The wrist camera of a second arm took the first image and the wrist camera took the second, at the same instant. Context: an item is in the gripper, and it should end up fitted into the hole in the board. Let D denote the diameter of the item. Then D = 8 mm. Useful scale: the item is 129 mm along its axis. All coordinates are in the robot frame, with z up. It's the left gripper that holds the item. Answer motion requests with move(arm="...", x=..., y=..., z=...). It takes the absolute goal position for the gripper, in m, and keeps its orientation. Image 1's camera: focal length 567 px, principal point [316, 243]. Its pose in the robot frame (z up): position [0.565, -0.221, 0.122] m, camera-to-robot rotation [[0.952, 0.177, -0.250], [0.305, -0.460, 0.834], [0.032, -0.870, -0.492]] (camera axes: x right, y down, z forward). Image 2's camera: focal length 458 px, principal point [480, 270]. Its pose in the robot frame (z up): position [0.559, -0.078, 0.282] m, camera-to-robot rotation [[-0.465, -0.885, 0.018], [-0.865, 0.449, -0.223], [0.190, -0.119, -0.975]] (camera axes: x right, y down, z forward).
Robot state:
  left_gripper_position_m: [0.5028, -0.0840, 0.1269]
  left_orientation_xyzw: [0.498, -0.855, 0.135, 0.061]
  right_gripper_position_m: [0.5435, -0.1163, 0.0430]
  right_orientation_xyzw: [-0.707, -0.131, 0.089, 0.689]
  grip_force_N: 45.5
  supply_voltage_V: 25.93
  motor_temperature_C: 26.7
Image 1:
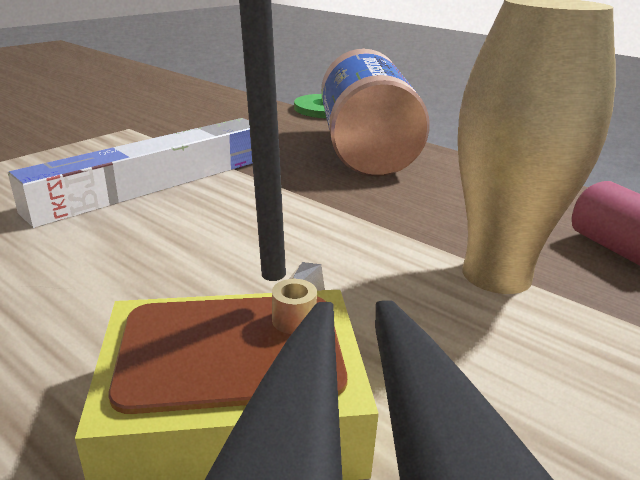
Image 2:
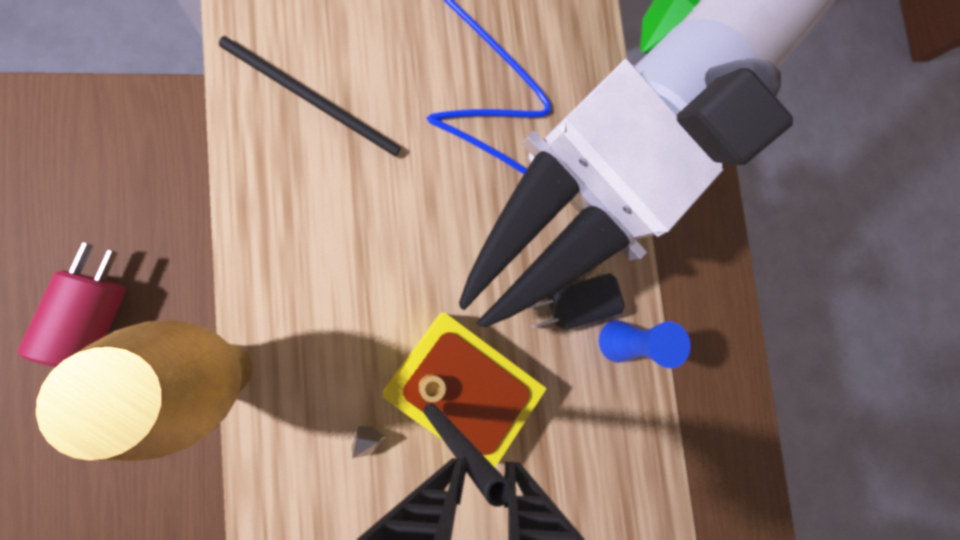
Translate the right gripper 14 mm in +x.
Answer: move(arm="right", x=0.5575, y=-0.1163, z=0.0430)
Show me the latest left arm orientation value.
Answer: [0.498, -0.855, 0.135, 0.061]
